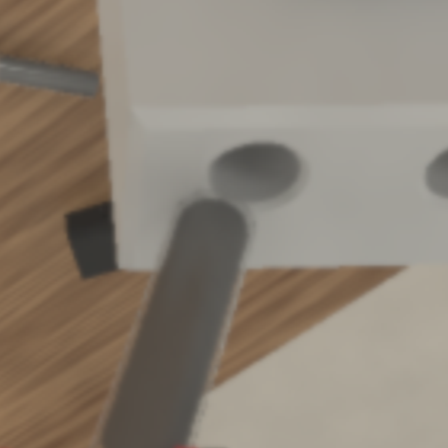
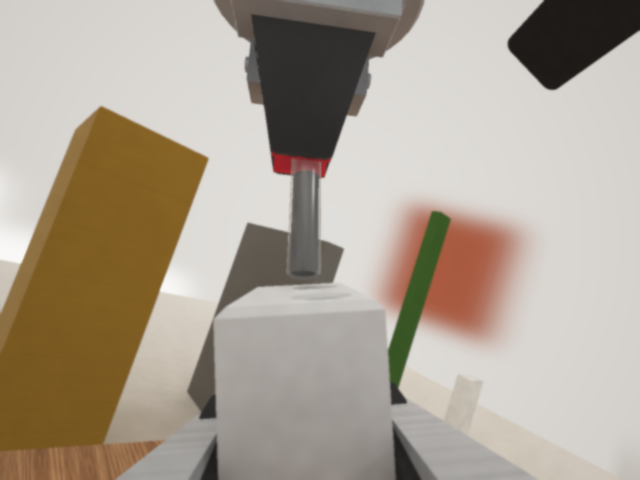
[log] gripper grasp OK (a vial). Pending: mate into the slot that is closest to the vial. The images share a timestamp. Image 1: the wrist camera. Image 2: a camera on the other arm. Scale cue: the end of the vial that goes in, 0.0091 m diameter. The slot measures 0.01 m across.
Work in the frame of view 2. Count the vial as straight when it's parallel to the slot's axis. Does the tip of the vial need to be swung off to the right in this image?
Yes.
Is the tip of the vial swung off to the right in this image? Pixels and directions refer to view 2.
No.
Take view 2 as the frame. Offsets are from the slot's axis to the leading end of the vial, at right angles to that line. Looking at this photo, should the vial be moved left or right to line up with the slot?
It should be moved right.
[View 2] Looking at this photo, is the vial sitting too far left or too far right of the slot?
It's sitting too far left.
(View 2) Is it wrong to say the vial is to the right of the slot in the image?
Yes
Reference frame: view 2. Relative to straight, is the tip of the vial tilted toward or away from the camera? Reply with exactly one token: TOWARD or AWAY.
TOWARD
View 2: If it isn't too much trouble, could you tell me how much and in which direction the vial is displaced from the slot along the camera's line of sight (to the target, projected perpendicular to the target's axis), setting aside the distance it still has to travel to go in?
4.1 mm away from the camera
